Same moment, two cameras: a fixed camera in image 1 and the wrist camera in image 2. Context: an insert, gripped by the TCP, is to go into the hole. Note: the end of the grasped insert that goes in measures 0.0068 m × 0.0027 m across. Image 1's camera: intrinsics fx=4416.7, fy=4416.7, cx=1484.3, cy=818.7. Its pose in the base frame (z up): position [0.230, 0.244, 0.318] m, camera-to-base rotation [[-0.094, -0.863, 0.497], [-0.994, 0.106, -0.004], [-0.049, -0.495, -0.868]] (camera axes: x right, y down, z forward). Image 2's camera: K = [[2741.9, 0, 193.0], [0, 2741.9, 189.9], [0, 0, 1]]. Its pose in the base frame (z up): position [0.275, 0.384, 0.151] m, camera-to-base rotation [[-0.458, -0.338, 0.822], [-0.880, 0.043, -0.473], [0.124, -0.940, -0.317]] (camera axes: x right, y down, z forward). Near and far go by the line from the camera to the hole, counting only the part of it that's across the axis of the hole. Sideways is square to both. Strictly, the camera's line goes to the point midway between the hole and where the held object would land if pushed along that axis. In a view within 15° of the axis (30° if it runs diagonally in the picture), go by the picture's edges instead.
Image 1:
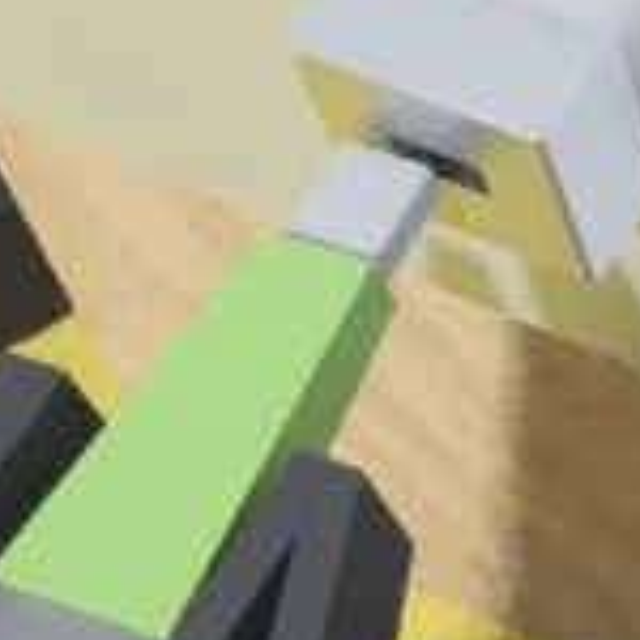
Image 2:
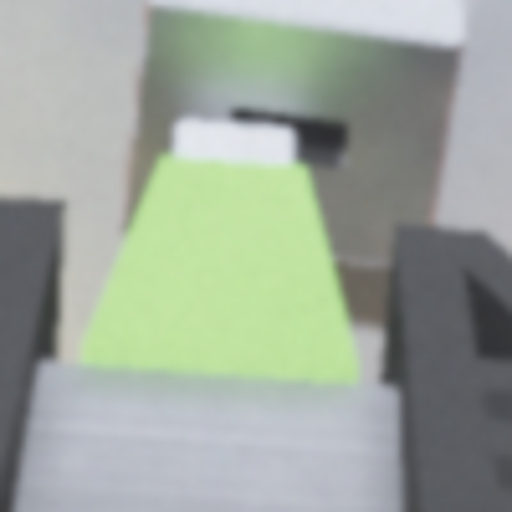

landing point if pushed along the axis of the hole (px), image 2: (235, 140)
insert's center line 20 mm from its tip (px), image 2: (224, 287)
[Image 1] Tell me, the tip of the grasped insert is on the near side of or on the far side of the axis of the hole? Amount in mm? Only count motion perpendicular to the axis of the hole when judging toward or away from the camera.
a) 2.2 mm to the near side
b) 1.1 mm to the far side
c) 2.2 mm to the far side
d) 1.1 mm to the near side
c
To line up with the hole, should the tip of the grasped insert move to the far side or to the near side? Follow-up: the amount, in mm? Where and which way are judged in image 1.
2.2 mm to the near side
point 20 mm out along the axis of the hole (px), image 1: (258, 407)
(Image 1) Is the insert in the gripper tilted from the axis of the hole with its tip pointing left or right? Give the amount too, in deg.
5° left
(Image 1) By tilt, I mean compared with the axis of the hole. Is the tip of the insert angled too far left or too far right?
Too far left
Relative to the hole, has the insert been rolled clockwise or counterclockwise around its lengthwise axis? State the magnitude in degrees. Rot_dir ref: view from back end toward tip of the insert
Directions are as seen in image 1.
3° counterclockwise
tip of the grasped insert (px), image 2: (234, 144)
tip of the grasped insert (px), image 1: (394, 165)
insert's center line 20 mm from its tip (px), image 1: (232, 425)
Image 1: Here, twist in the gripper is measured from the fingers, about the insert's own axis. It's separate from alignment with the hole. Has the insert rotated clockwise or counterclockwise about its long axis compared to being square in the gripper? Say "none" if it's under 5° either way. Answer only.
none
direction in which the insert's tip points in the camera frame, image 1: [0.40, -0.84, 0.37]
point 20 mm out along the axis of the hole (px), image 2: (272, 249)
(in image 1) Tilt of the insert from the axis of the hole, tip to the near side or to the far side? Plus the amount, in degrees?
2° to the near side
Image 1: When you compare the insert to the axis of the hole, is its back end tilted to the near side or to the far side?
far side
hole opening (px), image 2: (287, 138)
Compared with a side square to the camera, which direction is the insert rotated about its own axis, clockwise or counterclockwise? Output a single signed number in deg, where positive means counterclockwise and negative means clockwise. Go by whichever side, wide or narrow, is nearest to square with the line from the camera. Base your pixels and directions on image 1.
36
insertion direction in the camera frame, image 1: [0.44, -0.79, 0.42]
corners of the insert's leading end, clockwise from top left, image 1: (340, 138), (432, 167), (447, 192), (356, 164)
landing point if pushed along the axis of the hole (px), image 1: (401, 155)
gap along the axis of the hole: 0.8 mm
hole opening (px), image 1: (439, 165)
